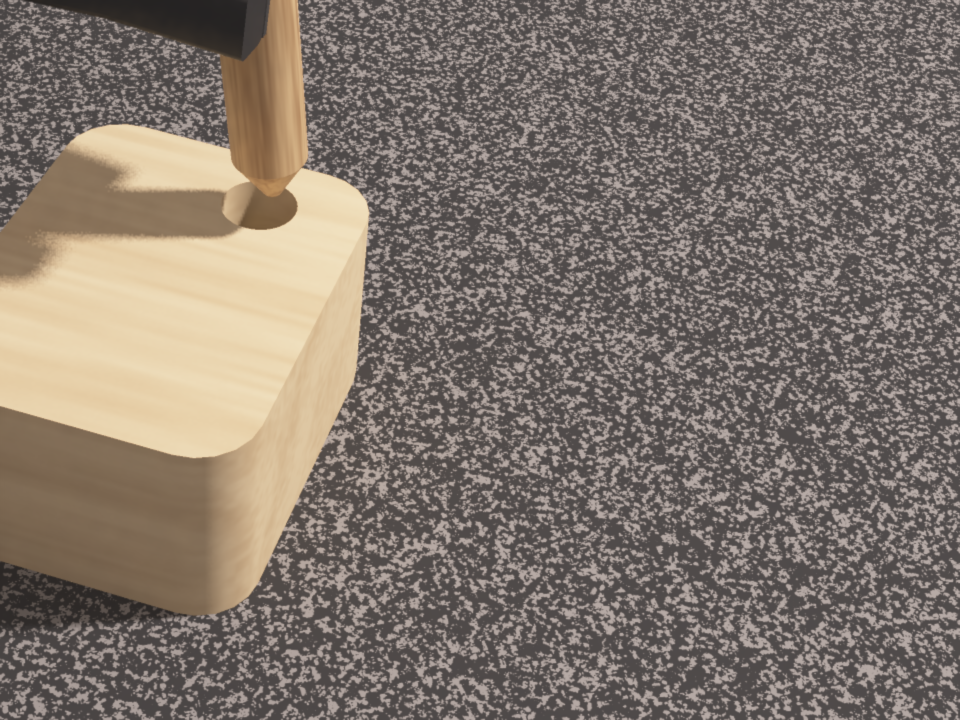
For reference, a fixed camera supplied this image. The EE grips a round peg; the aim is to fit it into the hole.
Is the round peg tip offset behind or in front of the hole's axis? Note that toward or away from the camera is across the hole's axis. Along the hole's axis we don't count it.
In front

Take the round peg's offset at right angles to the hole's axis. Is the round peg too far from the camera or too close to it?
Too close to the camera, by 2.2 mm.
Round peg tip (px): (272, 190)
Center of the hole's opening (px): (259, 205)
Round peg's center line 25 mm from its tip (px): (261, 64)
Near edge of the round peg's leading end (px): (272, 196)
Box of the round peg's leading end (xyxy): [263, 185, 281, 196]
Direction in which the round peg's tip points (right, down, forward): [-0.02, 0.71, 0.71]
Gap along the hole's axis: 4.9 mm
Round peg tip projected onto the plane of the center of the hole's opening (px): (272, 213)
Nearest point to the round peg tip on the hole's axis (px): (259, 182)
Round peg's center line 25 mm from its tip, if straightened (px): (276, 64)
